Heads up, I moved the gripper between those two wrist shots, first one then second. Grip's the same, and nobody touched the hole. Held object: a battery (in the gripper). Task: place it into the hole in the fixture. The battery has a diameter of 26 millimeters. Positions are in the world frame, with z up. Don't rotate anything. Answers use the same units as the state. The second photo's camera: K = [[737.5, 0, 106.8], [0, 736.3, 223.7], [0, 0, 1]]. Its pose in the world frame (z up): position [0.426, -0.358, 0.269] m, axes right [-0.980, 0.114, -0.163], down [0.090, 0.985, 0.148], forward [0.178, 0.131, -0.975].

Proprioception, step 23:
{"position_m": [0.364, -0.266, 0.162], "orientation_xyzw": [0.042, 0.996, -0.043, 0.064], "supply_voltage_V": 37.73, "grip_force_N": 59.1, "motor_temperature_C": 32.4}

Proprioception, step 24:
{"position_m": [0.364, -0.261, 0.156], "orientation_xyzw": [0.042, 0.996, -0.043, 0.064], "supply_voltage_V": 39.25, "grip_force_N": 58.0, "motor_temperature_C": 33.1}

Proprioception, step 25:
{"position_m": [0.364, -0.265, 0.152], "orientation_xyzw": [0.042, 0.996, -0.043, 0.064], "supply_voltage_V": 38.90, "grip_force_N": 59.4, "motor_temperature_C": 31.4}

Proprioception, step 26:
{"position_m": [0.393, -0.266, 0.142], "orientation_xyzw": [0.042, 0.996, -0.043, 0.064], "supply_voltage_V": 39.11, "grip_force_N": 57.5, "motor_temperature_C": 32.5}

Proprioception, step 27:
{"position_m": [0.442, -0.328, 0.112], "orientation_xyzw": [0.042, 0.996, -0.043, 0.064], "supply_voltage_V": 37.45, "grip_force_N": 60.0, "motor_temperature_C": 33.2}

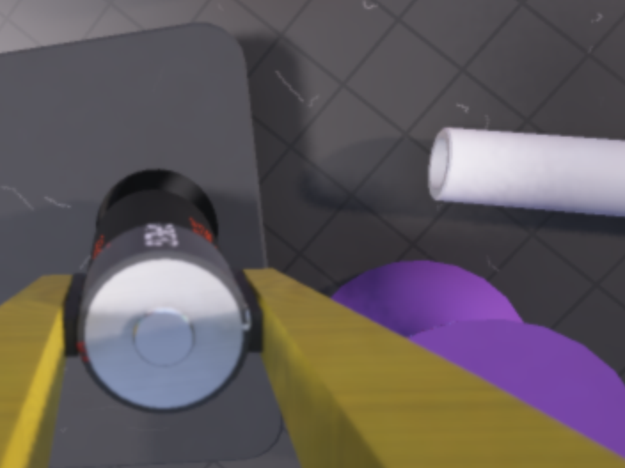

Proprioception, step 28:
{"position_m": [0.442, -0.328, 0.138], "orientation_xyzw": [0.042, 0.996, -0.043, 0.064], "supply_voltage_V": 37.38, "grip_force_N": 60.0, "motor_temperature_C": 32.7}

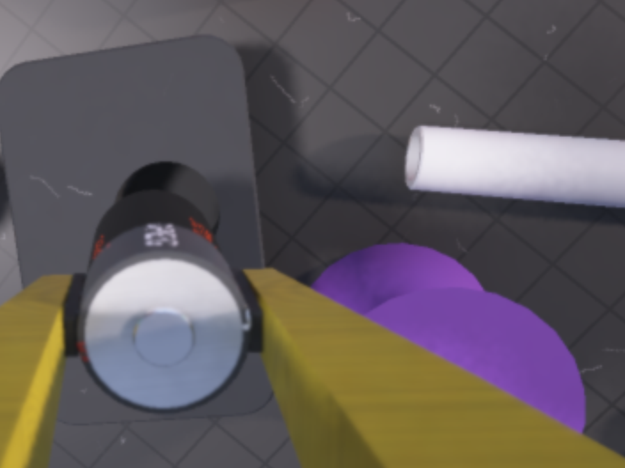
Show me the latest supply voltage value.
37.38 V

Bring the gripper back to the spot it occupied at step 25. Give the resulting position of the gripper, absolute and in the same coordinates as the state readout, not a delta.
[0.364, -0.265, 0.152]

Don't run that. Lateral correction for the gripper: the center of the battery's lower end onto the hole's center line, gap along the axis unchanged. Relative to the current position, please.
[0.000, -0.003, 0.000]

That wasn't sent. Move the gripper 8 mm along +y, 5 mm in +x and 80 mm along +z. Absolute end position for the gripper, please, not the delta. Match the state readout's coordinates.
[0.447, -0.320, 0.218]
